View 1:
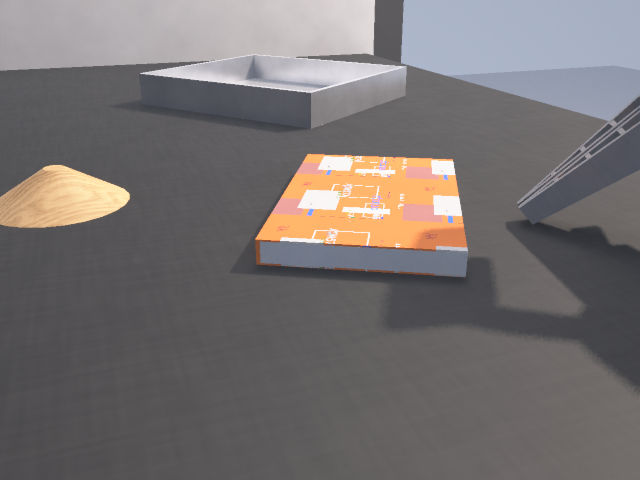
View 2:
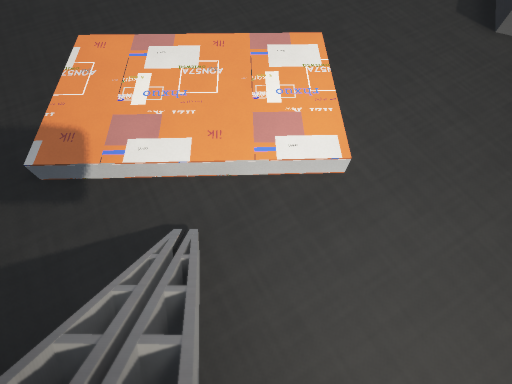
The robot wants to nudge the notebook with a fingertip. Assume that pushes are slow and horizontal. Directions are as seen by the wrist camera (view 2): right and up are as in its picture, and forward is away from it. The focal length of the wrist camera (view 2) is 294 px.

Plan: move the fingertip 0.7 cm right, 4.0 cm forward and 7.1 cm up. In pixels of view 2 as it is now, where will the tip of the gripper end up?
(216, 104)

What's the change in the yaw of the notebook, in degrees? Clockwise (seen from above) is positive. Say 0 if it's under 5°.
-7
